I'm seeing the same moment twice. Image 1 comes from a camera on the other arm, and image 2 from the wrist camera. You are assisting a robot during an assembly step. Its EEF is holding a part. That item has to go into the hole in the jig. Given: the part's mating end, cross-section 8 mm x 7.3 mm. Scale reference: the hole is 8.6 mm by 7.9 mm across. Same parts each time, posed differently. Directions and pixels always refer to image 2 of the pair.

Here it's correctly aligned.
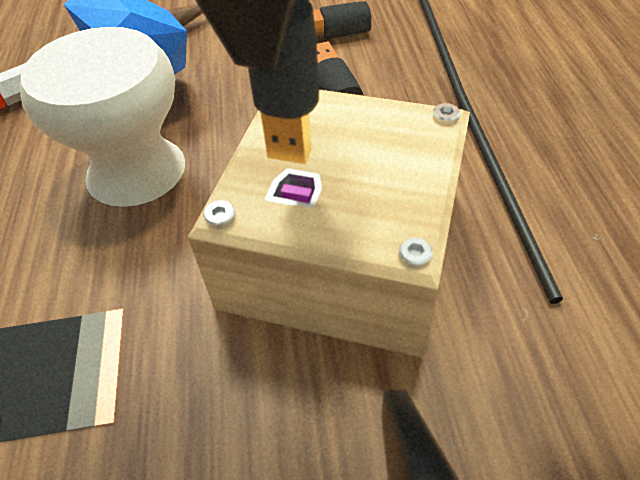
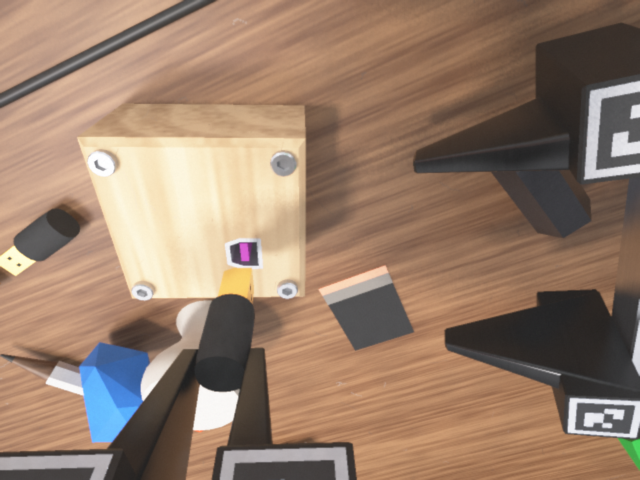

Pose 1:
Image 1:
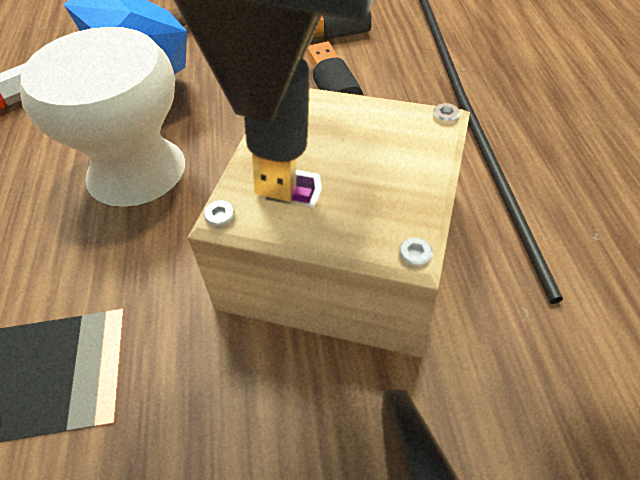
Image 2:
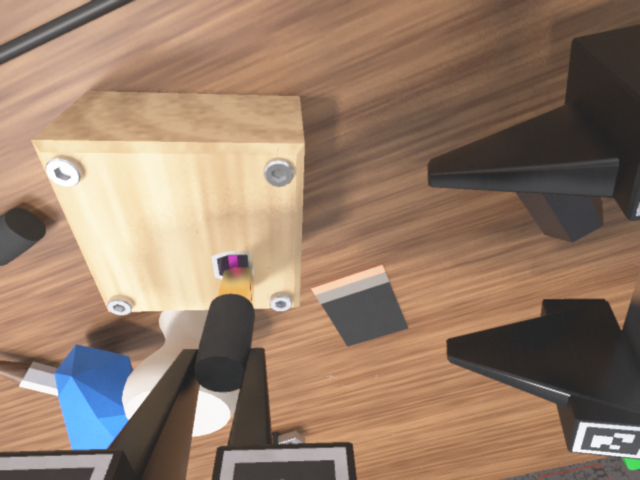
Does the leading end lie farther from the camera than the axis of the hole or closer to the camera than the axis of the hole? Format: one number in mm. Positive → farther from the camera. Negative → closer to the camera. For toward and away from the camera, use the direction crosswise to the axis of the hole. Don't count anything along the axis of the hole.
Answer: 3.6

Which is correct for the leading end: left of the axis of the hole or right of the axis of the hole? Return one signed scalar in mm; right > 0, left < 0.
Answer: 1.9

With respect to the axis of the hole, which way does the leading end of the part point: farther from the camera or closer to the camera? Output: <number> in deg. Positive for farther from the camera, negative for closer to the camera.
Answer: 4

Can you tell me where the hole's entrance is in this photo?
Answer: (233, 266)

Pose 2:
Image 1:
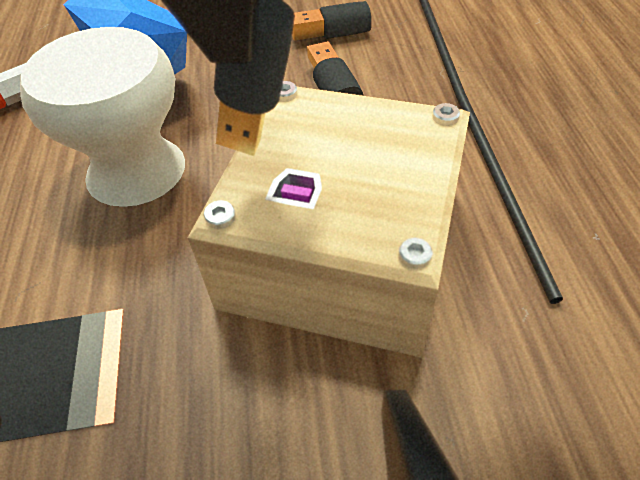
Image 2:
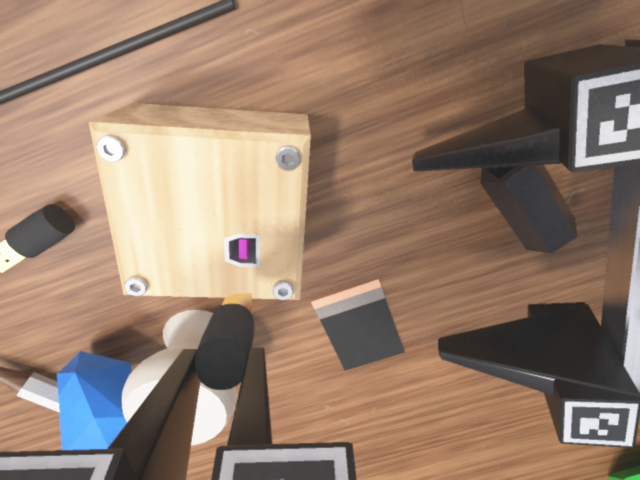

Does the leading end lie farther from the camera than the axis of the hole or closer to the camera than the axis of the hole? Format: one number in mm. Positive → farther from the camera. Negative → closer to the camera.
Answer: 10.7

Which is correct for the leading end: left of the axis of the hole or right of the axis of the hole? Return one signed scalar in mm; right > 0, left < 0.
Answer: 2.5

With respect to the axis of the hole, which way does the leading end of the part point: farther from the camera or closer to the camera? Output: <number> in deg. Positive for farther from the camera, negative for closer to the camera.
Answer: 16

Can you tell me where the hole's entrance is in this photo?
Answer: (242, 250)

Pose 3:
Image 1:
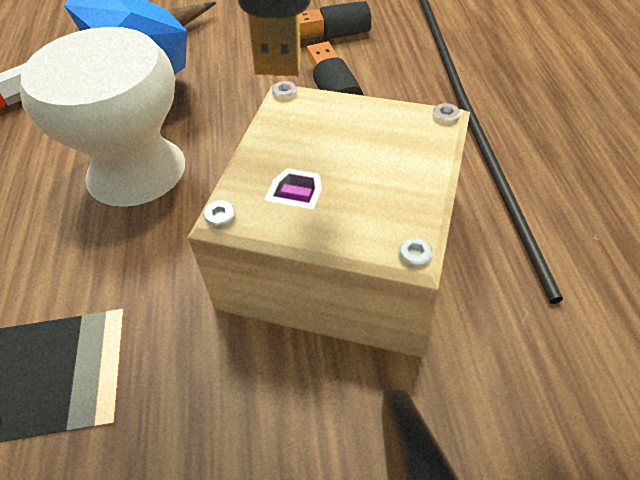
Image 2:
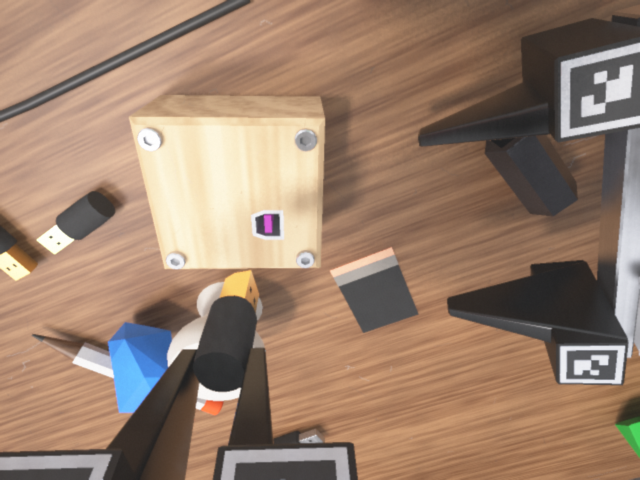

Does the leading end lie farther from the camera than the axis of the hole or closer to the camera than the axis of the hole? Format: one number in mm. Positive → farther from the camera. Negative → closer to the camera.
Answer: 3.8

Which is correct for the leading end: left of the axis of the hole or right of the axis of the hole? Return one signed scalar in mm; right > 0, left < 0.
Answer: -4.5

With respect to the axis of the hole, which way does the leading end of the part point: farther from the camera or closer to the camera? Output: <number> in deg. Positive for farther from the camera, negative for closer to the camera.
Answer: 2

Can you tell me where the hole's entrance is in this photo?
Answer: (267, 225)
